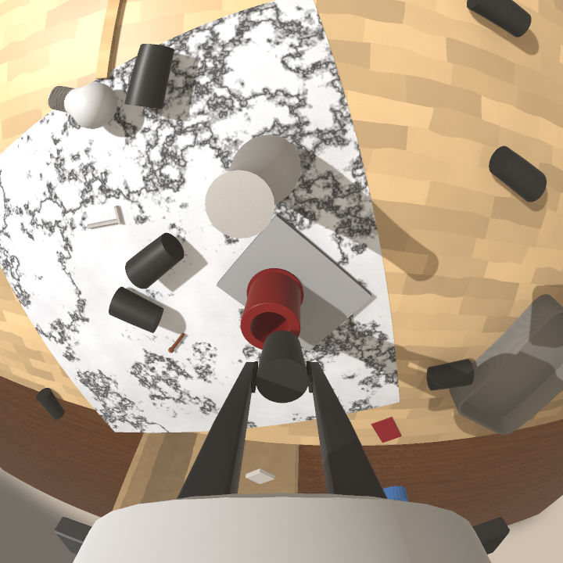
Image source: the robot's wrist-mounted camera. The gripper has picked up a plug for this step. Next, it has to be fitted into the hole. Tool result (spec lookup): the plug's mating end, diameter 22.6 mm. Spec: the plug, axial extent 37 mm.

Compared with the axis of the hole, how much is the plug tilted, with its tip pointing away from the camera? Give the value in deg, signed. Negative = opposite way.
15
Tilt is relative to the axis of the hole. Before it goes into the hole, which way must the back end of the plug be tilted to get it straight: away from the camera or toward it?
The back end must be tilted 15° away from the camera.
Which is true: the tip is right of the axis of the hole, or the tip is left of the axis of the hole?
right
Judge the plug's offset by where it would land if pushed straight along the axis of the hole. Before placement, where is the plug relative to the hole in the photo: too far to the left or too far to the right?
It's too far to the right.
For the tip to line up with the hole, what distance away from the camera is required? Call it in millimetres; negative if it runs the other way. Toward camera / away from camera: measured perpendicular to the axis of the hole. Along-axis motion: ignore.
-5.6
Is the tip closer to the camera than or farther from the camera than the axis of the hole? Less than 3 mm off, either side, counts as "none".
farther
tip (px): [282, 347]
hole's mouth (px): [270, 328]
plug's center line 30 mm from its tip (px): [282, 374]
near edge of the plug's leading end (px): [284, 330]
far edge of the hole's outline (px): [268, 343]
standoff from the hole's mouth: 8.8 mm
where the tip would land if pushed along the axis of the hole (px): [282, 337]
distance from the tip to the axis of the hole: 9.6 mm
